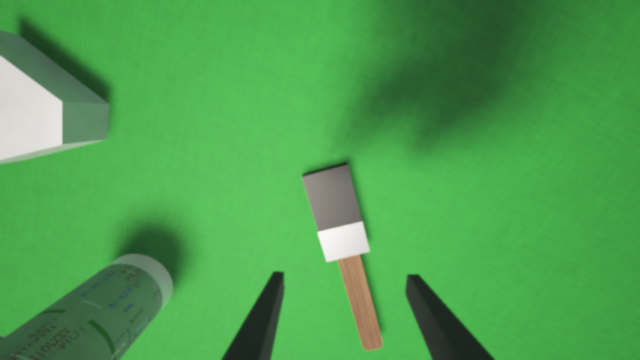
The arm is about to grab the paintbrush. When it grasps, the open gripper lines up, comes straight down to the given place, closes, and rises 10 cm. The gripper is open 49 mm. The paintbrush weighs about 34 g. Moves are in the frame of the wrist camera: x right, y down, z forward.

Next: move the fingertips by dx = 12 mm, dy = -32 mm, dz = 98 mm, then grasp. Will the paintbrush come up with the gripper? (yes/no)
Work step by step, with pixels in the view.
Open fingertips: (317, 191) and (380, 192)
Their height above the table: 1 mm
Way in: a finger hits the paintbrush at (312, 200).
Answer: no

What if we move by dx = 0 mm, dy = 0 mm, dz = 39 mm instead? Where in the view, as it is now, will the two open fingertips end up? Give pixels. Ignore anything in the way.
(294, 253) and (382, 255)

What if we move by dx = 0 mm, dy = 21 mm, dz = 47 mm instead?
(295, 285) and (379, 287)
